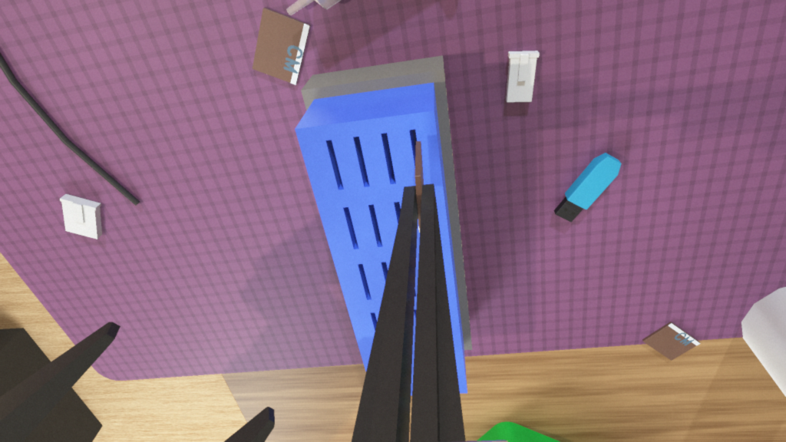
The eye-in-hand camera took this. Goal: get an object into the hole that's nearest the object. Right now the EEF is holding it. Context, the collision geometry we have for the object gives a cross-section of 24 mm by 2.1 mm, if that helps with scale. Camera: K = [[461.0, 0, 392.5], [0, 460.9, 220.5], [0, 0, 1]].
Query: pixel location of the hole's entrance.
(416, 156)
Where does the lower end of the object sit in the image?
(420, 167)
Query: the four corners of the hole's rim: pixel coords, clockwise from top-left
(409, 130), (415, 129), (422, 180), (417, 181)
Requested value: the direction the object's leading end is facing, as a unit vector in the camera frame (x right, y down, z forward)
[0.05, -0.53, 0.85]
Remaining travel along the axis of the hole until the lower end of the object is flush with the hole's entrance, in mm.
6 mm
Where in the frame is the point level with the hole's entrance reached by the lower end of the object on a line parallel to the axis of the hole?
(420, 161)
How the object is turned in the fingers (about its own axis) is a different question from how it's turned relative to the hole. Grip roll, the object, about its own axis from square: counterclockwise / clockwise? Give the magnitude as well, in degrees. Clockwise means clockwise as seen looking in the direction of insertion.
4° clockwise
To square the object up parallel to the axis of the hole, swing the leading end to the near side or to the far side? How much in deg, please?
1° to the near side
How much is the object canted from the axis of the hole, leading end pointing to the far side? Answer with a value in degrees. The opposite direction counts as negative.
+1
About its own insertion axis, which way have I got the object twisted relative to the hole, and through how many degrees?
Clockwise, through 4 degrees.
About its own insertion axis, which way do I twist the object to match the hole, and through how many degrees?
Counterclockwise, through 4 degrees.
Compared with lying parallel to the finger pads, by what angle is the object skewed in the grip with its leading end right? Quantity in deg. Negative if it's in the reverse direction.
-1
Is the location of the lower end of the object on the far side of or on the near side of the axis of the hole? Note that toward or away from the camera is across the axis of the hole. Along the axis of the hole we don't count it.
far side
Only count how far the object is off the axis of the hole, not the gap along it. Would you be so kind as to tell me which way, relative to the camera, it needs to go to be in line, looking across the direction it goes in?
Toward the camera
